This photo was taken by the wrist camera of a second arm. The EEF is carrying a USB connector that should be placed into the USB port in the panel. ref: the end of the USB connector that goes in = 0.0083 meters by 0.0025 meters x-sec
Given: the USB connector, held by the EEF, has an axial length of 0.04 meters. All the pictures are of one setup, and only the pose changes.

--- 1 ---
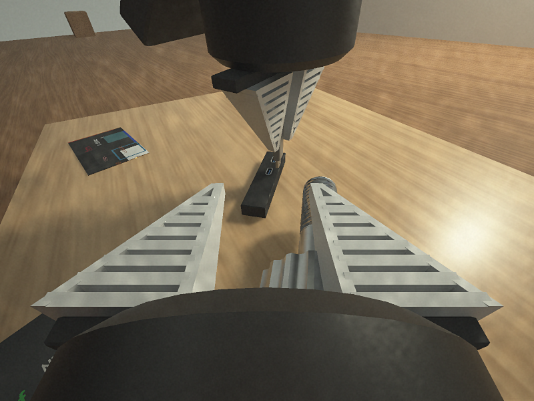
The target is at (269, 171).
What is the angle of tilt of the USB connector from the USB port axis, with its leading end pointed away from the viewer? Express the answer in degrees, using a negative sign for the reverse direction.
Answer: -5
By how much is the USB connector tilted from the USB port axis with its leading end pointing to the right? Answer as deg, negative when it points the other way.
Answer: -1
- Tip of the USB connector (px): (278, 165)
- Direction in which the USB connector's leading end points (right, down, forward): [0.01, 0.82, 0.57]
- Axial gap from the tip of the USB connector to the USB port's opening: 4 mm

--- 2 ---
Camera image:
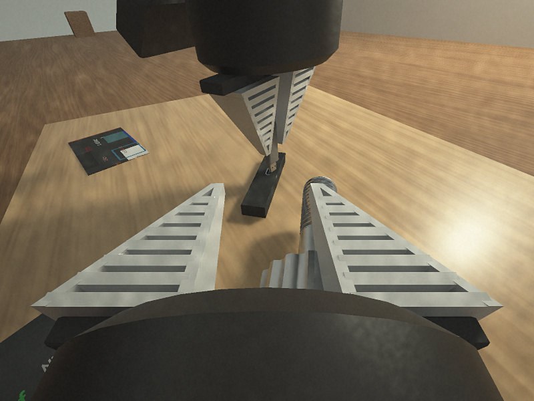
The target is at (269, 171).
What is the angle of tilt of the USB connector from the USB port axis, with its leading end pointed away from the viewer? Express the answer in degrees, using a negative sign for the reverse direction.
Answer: -12
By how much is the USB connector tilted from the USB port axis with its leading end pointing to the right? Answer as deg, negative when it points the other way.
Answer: +3
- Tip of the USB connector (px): (272, 170)
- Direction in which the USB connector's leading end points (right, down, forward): [0.08, 0.88, 0.48]
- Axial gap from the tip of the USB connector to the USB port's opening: 1 mm
